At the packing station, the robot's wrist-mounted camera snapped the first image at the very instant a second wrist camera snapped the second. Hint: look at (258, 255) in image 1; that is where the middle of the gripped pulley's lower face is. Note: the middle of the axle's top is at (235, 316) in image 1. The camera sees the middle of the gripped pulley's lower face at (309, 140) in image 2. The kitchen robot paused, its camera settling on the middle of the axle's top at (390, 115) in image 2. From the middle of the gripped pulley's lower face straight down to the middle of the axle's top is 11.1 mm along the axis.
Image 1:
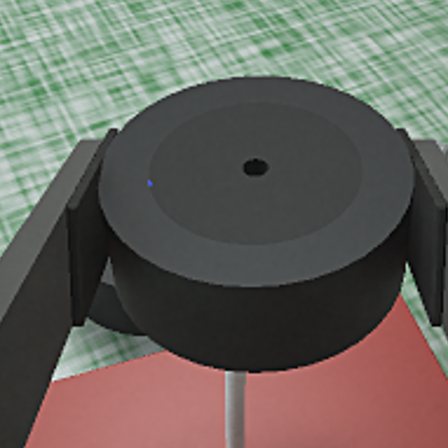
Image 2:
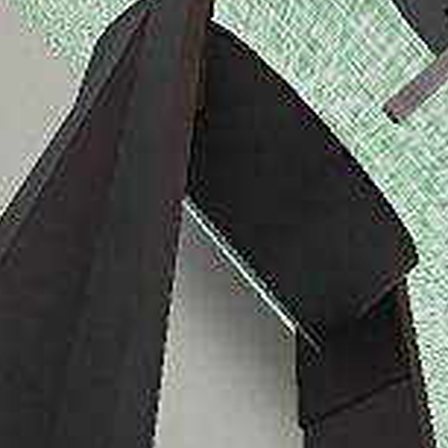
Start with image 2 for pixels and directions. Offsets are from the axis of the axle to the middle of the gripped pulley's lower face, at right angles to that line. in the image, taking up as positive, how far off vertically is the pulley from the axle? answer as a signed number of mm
+5 mm
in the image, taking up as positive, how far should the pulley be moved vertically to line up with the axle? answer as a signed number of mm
-5 mm
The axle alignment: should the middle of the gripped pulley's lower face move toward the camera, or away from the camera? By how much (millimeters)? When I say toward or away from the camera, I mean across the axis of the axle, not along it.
toward, 2 mm
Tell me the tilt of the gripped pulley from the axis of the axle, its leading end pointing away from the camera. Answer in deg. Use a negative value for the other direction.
-5
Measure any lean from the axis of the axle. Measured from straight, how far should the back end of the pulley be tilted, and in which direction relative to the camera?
5°, toward the camera
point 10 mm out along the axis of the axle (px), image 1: (235, 278)
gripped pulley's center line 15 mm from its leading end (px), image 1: (256, 187)
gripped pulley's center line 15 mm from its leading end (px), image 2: (232, 209)
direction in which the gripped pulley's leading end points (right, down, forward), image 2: [0.75, -0.66, 0.09]
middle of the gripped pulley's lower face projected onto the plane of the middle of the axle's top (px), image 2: (365, 91)
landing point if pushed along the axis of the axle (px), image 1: (257, 297)
